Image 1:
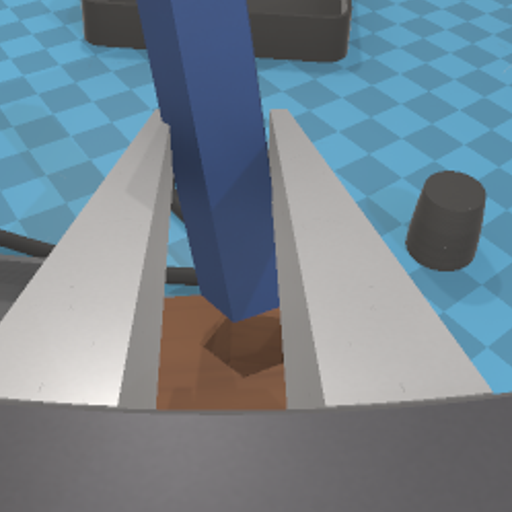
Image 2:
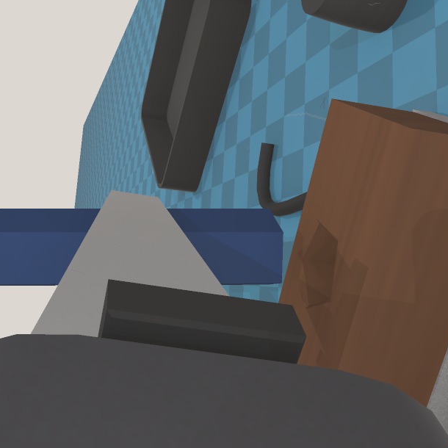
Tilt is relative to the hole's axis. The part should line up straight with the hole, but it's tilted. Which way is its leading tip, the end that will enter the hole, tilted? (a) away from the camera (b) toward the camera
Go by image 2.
b

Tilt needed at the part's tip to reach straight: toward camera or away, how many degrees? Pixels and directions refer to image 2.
Away, 3°

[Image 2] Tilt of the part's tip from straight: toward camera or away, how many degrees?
Toward, 3°

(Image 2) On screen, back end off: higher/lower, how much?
Lower, 8°

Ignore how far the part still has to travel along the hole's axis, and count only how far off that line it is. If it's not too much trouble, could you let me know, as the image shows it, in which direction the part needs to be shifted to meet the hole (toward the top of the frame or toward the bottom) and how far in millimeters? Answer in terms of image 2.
Toward the bottom of the frame, 2.6 mm

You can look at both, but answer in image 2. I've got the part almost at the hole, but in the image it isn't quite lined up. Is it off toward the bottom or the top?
top

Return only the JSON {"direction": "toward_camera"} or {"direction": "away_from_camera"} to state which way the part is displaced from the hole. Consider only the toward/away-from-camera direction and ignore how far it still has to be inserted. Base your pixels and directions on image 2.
{"direction": "away_from_camera"}
